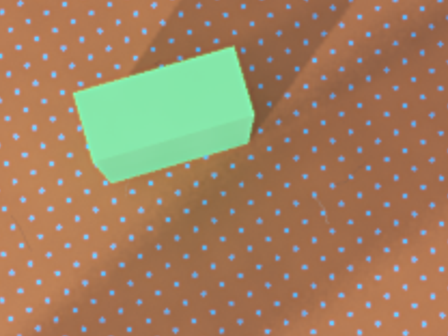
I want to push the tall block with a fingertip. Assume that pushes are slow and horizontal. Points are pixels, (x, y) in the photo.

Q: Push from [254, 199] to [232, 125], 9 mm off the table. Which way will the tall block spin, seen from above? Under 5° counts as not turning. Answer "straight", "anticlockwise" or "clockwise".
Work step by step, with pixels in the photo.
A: In the photo, it goes mostly up.
The center of mass is at [167, 120]. Projected to the push's height, it's at [170, 131].
The push's line passes right of the center of mass.
Pushing up, right of the center of mass, turns it counterclockwise.
Answer: anticlockwise
